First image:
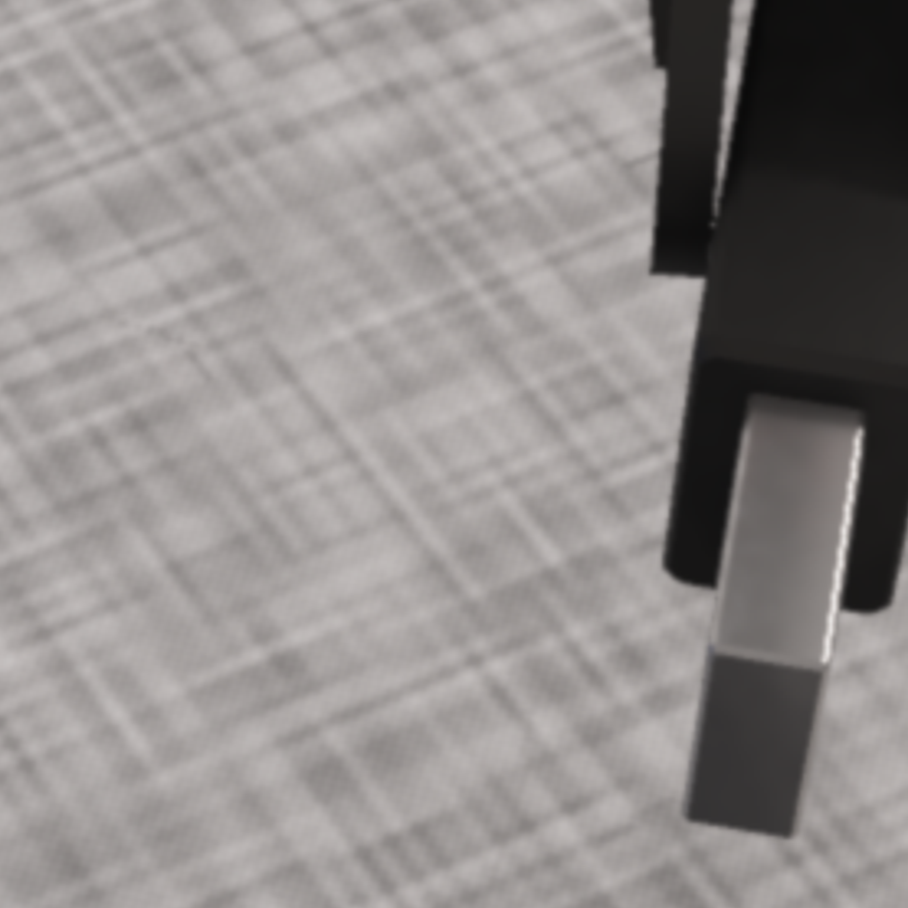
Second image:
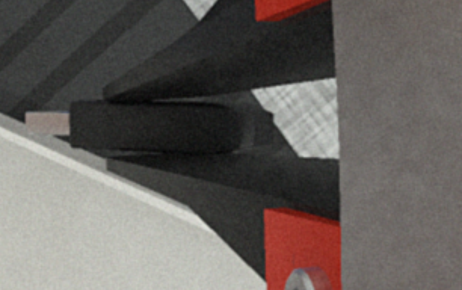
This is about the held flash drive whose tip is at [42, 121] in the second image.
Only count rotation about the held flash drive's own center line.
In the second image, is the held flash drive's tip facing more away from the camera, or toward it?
Away

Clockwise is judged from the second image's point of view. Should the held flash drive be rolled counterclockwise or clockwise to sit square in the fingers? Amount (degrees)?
2 degrees clockwise
